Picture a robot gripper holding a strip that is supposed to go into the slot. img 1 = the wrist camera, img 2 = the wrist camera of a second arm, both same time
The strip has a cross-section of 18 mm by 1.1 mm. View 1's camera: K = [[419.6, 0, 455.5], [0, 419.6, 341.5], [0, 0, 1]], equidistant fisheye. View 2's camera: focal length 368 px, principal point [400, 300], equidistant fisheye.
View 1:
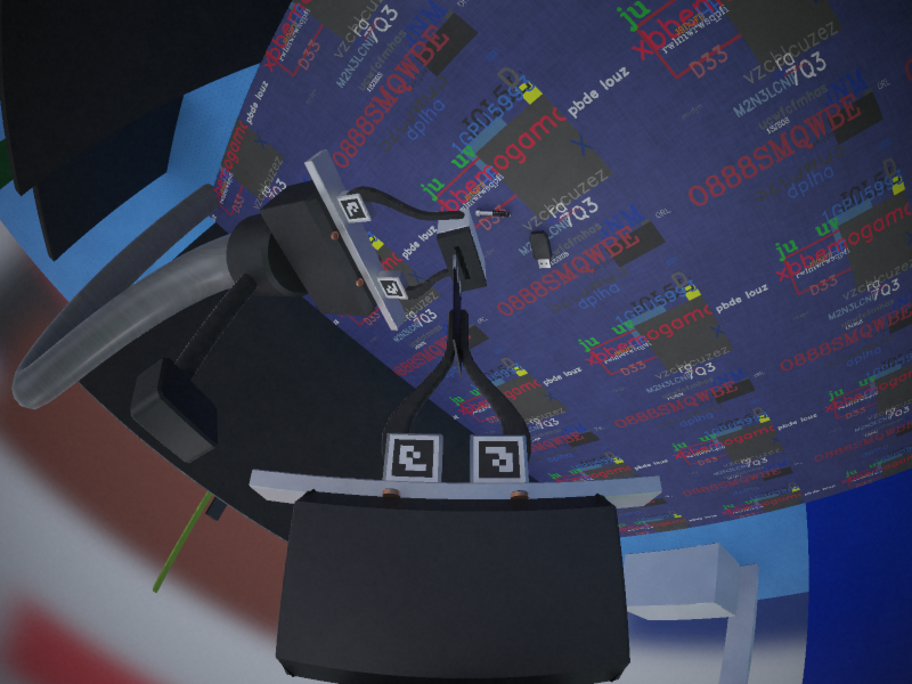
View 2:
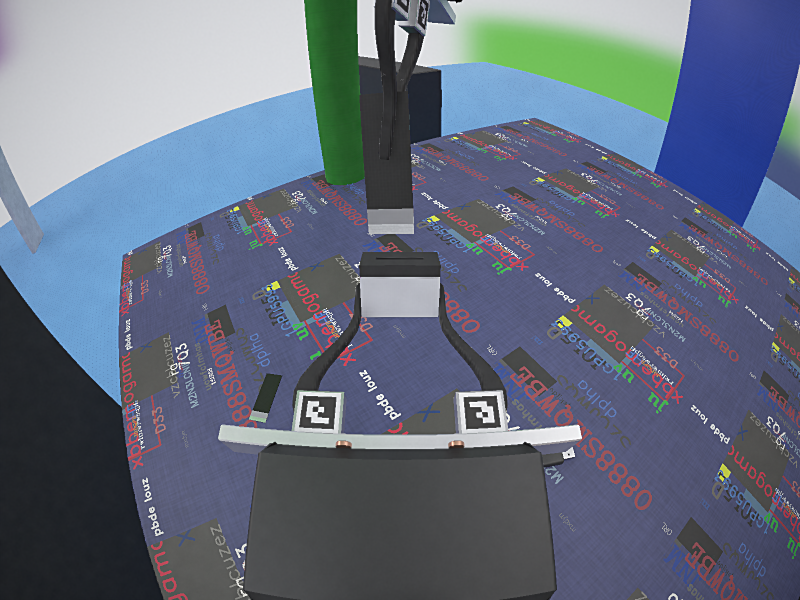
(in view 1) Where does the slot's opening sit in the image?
[462, 263]
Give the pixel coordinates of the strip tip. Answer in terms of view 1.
[457, 272]
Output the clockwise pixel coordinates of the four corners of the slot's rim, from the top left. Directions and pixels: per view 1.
[454, 247], [459, 246], [470, 279], [465, 280]
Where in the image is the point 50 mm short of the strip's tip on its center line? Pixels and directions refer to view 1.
[457, 349]
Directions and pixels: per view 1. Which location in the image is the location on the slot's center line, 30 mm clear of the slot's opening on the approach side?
[462, 304]
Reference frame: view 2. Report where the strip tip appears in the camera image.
[391, 233]
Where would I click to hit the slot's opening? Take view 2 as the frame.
[400, 258]
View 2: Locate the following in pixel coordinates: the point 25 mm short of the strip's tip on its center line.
[387, 170]
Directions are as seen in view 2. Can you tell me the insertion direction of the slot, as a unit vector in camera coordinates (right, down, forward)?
[0.00, 0.89, 0.46]
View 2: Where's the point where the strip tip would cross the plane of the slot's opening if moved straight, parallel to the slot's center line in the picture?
[391, 259]
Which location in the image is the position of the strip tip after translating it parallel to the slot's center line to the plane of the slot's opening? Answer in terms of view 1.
[457, 258]
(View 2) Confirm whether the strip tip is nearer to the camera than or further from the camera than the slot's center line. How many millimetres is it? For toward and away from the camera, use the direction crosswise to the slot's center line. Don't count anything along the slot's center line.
Nearer, 1 mm
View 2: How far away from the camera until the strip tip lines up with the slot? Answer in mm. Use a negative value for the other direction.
+1
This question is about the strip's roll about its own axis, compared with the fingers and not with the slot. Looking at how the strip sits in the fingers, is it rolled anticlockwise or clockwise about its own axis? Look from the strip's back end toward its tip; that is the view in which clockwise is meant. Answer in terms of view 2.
Anticlockwise
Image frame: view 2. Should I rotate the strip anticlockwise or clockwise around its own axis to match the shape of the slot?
Anticlockwise
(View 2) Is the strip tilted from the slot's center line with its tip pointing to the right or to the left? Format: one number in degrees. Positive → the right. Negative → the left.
+2.8
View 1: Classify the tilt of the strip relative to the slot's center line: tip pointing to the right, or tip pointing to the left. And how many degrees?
Left, 0.5°
